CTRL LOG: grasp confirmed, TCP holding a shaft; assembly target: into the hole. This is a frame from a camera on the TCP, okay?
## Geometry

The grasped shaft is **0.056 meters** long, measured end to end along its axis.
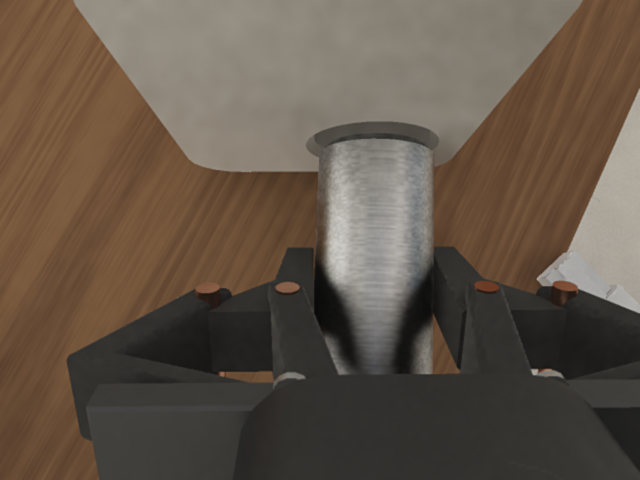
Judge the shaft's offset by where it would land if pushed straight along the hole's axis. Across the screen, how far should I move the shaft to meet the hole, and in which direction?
1.1 mm to the left

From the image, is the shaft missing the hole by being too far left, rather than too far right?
No

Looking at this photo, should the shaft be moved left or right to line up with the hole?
It should be moved left.

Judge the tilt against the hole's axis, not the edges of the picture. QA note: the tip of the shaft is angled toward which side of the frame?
Right

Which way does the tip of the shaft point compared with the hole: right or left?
Right
